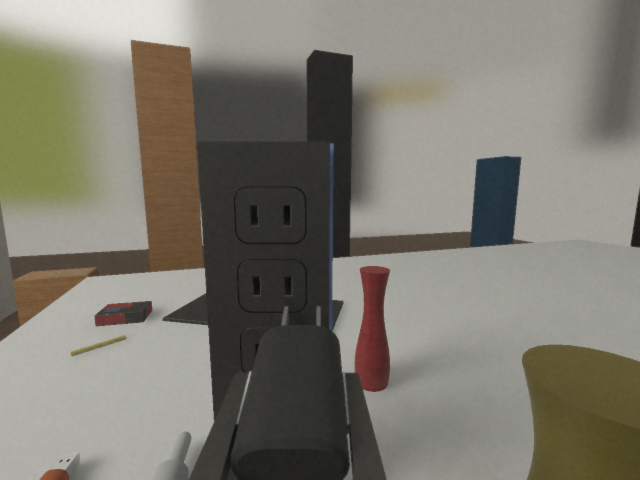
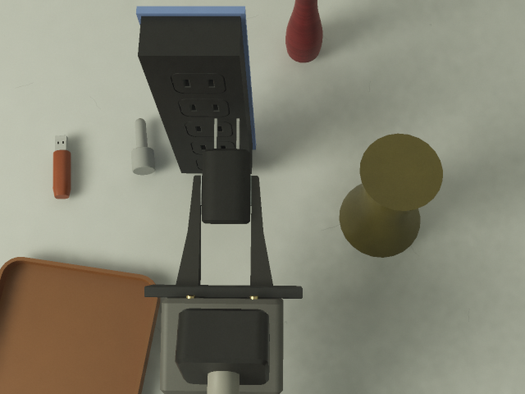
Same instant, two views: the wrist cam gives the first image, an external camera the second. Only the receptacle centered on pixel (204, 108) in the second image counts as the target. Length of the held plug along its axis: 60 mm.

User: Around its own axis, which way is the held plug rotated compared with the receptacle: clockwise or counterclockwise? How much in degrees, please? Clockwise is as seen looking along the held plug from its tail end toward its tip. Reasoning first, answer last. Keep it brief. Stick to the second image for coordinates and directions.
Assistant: Across its tip, its midline runs from (214, 119) to (239, 119)
Matched to the receptacle, that would run from (214, 119) to (239, 119)
So it's rolled about 0°
Answer: 0°

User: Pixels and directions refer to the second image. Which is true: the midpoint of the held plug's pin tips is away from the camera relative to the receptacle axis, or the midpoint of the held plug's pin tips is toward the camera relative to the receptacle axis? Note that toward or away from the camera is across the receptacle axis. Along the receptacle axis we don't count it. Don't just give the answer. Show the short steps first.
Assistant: The second image: tip at (227, 119), receptacle at (204, 108)
The first image: tip at (302, 312), receptacle at (272, 286)
Let g be the gap along the axis, d the offset away from the second image's camera, and s the offset to the right in the second image
s ≈ 13.2 mm
In the second image it looks 5.5 mm out along the axis: 0.9 g + 0.44 d - 0.01 s = 5.5
In the first image it looks 4.1 mm out along the axis: 0.33 g + 0.88 d - 0.33 s = 4.1
Solving: g = 1.9 mm, d = 8.9 mm
Answer: away

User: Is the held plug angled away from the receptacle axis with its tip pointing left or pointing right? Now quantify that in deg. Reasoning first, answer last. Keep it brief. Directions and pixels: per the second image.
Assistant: Tip at (227, 119)
50 mm back along its center line: (226, 206)
If it were straight, that would be at (224, 201)
The difference has a component of 2.5 px right
At about 1.8 px/mm, that's 2.5 / 1.8 = 1.4 mm
Its tail end leans asin(1.4 / 50) = 2° that way, so its tip points left
Answer: left, 2°

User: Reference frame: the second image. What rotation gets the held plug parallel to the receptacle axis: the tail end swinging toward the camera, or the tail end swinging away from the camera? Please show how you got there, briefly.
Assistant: If it were straight, the held plug would be seen about 64° from end-on
It's seen about 79° from end-on
Its tail end leans 79 - 64 = 15° away from the camera, so its tip points toward the camera
Answer: toward
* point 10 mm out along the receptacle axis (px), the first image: (268, 294)
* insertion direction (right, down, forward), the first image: [0.00, -0.16, 0.99]
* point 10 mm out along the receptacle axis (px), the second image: (203, 124)
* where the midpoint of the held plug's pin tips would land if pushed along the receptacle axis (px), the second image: (227, 116)
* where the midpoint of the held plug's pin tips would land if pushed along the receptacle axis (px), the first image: (303, 310)

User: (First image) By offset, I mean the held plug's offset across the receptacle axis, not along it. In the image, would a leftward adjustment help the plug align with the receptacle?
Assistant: Yes

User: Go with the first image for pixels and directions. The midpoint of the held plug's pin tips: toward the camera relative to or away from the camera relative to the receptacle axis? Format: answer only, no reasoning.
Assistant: away

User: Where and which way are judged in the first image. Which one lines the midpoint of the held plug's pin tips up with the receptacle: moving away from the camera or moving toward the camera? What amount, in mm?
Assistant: toward, 6.2 mm
